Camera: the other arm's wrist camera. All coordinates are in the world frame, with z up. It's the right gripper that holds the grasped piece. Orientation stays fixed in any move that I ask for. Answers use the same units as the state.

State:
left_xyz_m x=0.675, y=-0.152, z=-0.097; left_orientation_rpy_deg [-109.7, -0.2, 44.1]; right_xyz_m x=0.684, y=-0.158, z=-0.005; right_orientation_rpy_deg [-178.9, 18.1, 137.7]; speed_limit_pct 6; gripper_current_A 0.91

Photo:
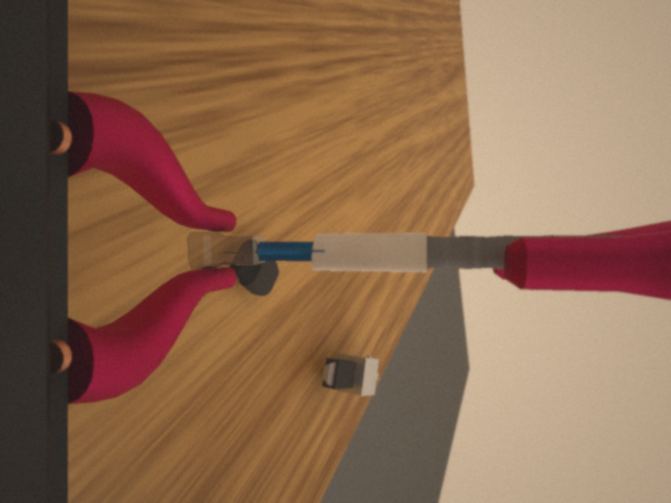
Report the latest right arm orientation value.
[-178.9, 18.1, 137.7]
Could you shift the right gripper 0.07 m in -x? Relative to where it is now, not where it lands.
x=-0.070, y=0.000, z=0.000
